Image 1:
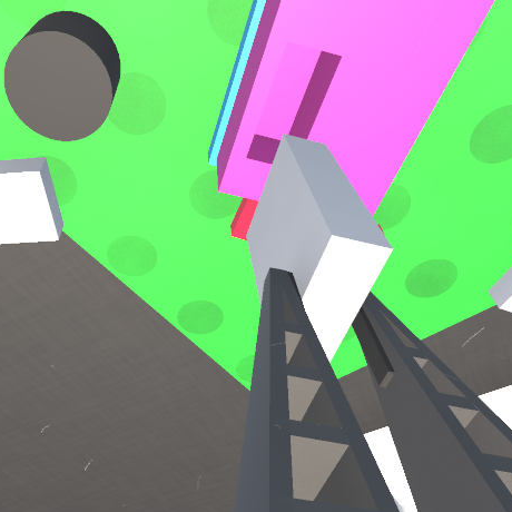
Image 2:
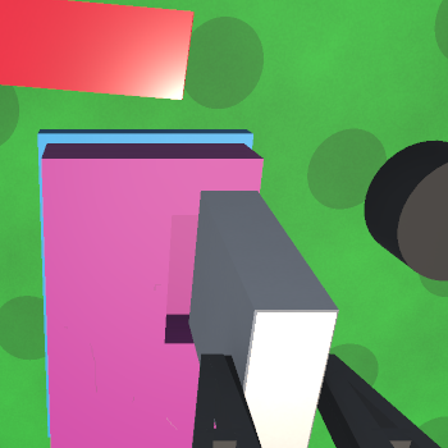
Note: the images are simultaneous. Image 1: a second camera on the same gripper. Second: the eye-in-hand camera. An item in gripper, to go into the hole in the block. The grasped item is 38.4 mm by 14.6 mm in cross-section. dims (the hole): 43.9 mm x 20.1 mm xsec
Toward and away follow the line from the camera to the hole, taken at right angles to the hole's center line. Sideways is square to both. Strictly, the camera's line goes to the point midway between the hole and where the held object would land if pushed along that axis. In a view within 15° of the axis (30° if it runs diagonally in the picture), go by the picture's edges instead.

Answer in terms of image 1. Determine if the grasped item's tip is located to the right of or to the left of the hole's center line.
left

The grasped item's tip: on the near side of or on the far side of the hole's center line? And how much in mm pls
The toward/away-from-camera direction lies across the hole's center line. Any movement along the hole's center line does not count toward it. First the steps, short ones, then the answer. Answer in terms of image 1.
Image 1: tip at (283, 192), hole at (290, 110)
Image 2: tip at (220, 260), hole at (198, 282)
Let g be the gap along the axis, d the offset away from image 1's camera, and s the offset to the right in image 1
s ≈ -10.5 mm
In image 1 it looks 23.9 mm out along the axis: 0.39 g + 0.92 d + 0.06 s = 23.9
In image 2 it looks -3.1 mm out along the axis: 0.37 g - 0.91 d + 0.17 s = -3.1
Solving: g = 30.4 mm, d = 13.8 mm
Final answer: 13.8 mm to the far side

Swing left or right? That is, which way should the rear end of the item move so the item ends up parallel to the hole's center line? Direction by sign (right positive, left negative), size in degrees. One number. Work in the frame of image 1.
-3

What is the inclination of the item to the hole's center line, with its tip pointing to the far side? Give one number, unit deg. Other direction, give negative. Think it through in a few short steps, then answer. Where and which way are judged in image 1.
If it were straight, the item would be seen about 30° from end-on
It's seen about 26° from end-on
Its rear end leans 30 - 26 = 4° to the near side, so its tip points to the far side
Final answer: 4

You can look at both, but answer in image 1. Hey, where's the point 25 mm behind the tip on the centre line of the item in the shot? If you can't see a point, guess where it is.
(296, 226)

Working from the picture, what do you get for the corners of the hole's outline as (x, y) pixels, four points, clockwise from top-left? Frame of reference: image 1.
(287, 40), (342, 56), (294, 169), (246, 158)

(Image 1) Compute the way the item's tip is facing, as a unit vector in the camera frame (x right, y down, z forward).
[0.01, -0.59, 0.81]

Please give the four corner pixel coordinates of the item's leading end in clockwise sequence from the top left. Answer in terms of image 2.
(202, 191), (255, 191), (237, 321), (190, 321)

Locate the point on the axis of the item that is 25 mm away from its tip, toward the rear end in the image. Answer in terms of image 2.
(237, 300)

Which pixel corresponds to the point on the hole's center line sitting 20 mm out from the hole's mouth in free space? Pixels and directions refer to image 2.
(208, 304)

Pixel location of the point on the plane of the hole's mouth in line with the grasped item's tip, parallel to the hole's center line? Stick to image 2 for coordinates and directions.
(204, 229)

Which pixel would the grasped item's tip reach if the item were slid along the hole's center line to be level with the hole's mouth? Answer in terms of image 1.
(273, 153)
